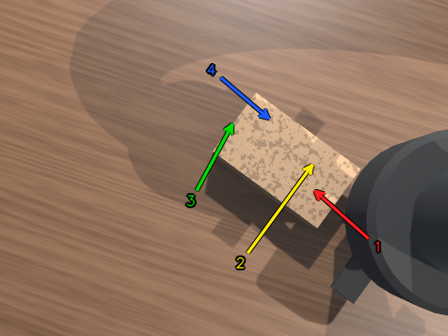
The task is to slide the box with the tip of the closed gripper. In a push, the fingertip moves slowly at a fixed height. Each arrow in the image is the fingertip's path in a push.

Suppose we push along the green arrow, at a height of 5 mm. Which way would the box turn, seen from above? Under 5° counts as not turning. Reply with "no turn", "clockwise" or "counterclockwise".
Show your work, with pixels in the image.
The push goes from [197, 189] to [232, 124].
In the image, it goes mostly up.
The center of mass is at [283, 161].
The push's line passes left of the center of mass.
Pushing up, left of the center of mass, turns it clockwise.
Answer: clockwise
